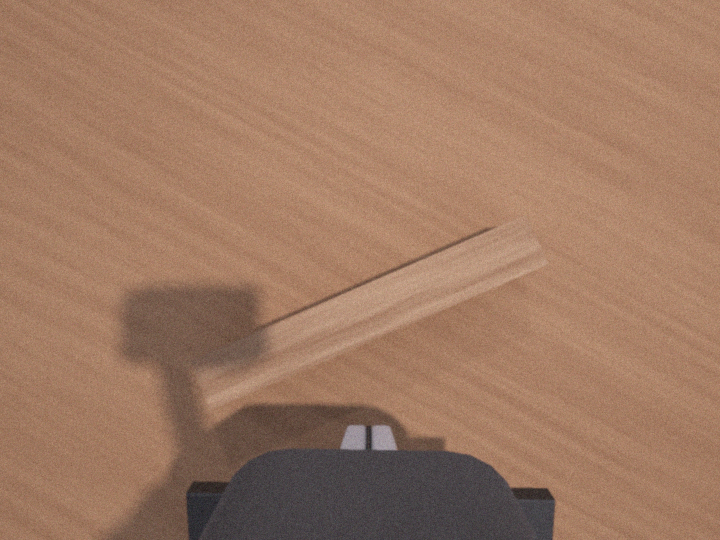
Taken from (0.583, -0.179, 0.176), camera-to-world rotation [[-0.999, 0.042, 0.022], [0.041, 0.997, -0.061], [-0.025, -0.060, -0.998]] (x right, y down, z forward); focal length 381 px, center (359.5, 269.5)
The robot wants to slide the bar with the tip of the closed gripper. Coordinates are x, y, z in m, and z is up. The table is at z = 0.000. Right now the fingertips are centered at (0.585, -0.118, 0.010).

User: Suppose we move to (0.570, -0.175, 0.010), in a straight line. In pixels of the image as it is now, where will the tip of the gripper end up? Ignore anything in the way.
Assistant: (400, 301)

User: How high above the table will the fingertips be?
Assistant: 0.010 m

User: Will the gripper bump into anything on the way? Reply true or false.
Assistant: true

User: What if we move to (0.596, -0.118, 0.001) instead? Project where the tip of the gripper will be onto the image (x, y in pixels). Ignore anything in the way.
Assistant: (345, 429)

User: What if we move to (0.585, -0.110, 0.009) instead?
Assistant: (369, 455)

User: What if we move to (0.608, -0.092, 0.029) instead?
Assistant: (311, 531)

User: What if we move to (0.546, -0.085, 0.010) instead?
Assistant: (468, 515)
